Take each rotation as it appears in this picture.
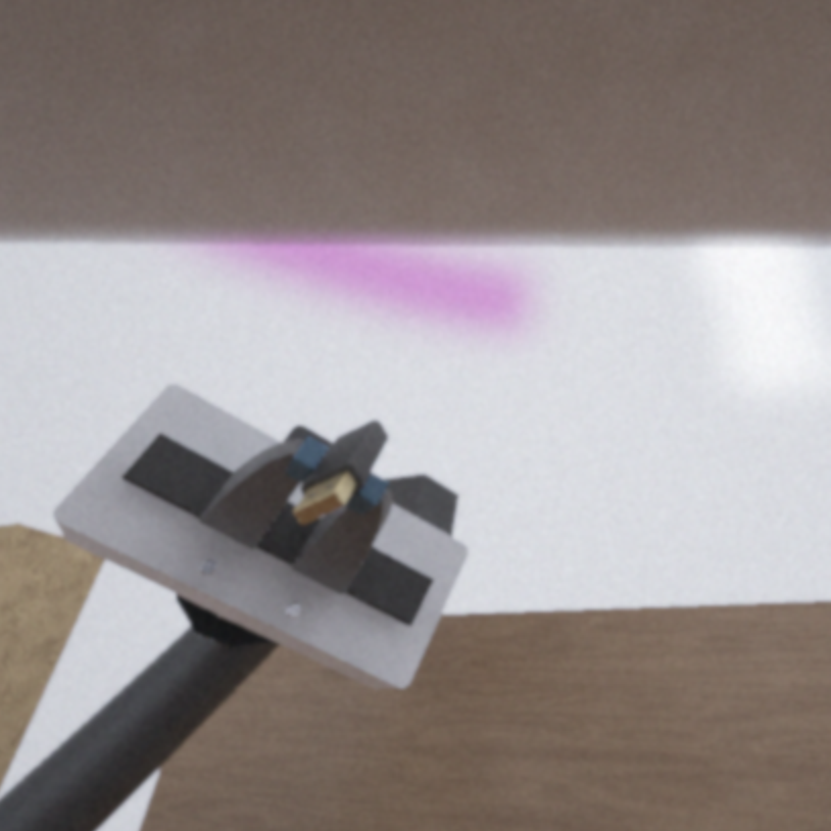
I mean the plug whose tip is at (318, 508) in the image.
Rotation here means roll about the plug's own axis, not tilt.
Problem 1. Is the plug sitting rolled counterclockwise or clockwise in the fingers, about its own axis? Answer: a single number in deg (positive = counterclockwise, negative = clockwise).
-30
